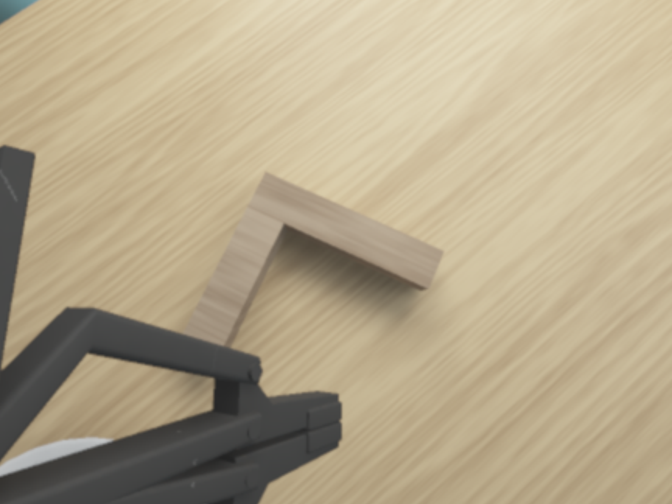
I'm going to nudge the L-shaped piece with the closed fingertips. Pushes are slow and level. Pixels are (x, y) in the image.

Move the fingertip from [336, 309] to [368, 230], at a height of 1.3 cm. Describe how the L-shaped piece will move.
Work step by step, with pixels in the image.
In the image, it goes mostly up.
The center of mass is at [299, 252].
The push's line passes right of the center of mass.
Pushing up, right of the center of mass, turns it counterclockwise.
Answer: It slides, and turns counterclockwise by about 20° (seen from above).
